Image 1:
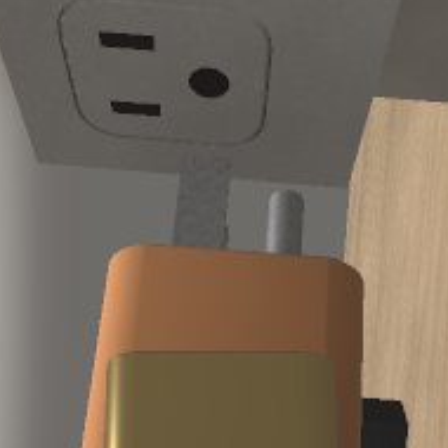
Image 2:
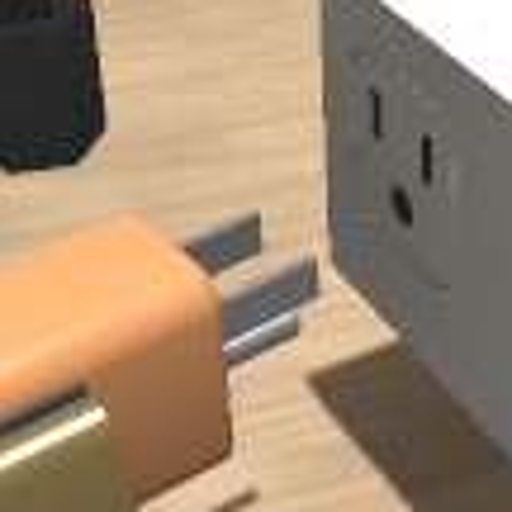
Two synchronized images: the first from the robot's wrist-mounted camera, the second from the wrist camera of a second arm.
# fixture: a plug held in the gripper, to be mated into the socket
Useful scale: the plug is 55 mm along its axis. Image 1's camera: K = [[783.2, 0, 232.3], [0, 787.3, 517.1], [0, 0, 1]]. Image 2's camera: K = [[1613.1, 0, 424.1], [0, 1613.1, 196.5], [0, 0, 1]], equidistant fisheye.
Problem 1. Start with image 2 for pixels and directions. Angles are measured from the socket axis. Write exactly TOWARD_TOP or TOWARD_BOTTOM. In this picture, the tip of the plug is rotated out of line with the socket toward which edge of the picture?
TOWARD_TOP
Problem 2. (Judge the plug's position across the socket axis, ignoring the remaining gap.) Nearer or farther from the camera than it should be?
farther
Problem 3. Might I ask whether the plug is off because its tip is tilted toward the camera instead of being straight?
No
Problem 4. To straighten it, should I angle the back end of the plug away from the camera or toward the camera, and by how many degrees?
Away from the camera, 6 degrees
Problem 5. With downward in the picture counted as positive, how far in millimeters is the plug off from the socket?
+9.1 mm
